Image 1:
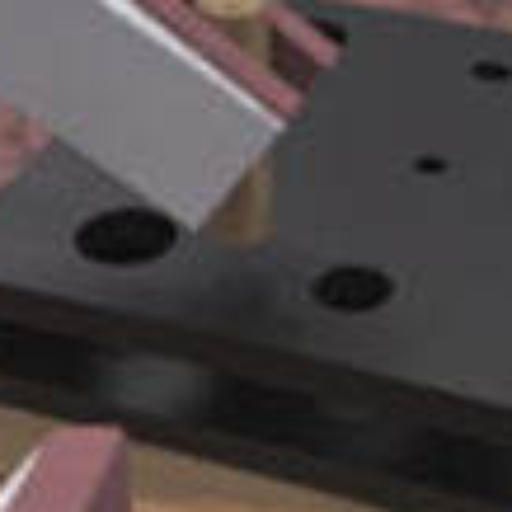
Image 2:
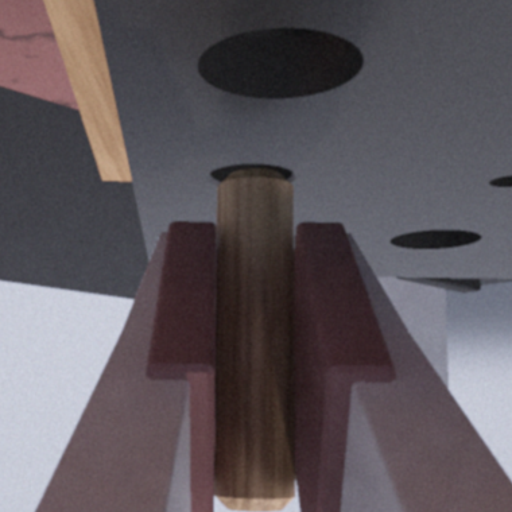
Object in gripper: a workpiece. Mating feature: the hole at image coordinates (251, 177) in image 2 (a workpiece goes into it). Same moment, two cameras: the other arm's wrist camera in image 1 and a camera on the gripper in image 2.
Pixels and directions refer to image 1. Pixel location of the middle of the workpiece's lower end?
[238, 235]

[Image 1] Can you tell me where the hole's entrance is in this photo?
[351, 286]

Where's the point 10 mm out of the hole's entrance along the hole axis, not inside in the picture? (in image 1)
[353, 228]

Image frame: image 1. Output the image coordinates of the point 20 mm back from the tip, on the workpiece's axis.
[234, 113]

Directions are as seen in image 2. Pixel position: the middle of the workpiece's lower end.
[255, 176]

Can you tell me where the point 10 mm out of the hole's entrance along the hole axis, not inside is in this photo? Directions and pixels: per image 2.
[251, 248]

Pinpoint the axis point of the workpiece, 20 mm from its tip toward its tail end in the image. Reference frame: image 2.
[254, 345]

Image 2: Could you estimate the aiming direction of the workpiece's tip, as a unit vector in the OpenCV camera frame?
[0.01, -0.99, 0.15]

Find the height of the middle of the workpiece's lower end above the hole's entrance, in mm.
5.1

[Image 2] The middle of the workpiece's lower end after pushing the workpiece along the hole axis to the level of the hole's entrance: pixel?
[255, 135]

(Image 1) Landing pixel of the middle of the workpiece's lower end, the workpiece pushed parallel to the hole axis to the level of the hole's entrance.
[239, 264]

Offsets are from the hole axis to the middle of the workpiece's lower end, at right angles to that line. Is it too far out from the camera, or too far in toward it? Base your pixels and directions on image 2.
Too far in toward the camera, 17.0 mm.

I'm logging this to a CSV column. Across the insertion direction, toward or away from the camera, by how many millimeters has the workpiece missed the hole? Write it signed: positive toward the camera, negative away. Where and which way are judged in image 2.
17.0

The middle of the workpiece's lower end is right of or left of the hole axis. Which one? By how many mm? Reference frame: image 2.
0.5 mm right

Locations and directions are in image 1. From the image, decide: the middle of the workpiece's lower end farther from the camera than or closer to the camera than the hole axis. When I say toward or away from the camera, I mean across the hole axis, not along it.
farther

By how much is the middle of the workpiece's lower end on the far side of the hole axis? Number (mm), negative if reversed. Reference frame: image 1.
5.7

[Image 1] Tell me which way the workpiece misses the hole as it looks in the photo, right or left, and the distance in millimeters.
Left, 16.0 millimeters

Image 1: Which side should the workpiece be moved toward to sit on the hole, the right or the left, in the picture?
right
